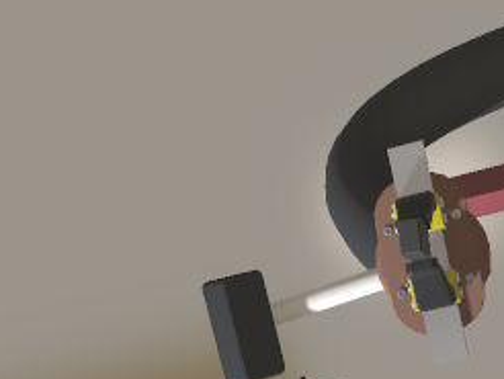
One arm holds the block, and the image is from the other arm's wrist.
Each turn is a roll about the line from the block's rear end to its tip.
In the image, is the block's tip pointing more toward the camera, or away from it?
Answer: toward
